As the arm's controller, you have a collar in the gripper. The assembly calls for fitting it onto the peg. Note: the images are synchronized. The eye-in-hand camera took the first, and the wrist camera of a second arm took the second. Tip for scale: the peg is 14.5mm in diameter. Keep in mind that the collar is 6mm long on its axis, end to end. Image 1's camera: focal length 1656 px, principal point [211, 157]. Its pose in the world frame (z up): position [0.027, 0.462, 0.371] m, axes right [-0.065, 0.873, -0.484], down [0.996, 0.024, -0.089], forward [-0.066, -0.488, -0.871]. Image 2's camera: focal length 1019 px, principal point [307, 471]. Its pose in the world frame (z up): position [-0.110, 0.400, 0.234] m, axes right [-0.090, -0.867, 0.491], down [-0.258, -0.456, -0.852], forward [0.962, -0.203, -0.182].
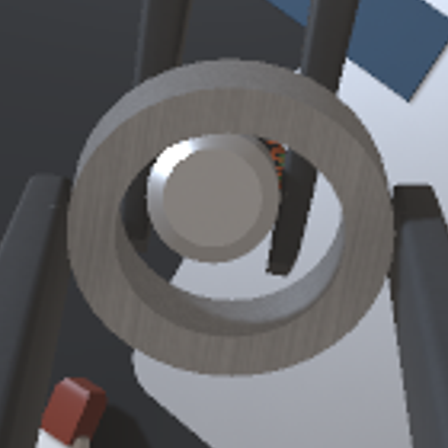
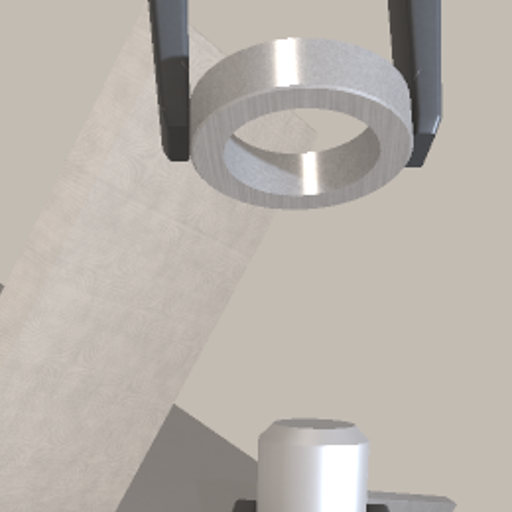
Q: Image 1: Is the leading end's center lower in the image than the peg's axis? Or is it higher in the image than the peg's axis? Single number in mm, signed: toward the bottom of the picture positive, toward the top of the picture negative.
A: -1

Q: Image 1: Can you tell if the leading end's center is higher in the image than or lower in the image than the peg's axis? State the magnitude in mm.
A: 1 mm higher

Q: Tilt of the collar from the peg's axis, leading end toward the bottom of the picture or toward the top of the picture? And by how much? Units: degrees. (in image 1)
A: 25° up

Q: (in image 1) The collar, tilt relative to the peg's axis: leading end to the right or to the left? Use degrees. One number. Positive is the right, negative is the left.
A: -1

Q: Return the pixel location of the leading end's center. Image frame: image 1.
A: [230, 204]

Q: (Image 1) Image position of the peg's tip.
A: [212, 197]

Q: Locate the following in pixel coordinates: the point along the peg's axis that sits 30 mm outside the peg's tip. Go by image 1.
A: [200, 212]

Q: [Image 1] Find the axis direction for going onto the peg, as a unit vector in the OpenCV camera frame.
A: [0.04, -0.02, 1.00]

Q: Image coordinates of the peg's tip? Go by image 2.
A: [314, 423]

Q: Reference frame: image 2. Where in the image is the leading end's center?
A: [302, 155]

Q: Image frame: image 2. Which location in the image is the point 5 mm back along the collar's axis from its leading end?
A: [300, 119]

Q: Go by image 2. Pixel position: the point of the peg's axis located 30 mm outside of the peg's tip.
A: [322, 186]

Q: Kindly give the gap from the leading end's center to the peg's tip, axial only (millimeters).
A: 34

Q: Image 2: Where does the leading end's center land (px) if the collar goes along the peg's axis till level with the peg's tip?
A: [293, 424]

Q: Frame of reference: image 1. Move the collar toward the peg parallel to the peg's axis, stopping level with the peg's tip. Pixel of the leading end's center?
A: [238, 188]

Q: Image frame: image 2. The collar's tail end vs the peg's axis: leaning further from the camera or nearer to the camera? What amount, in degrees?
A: 24° further

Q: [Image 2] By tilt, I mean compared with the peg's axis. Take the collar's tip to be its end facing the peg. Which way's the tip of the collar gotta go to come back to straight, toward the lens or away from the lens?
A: Away
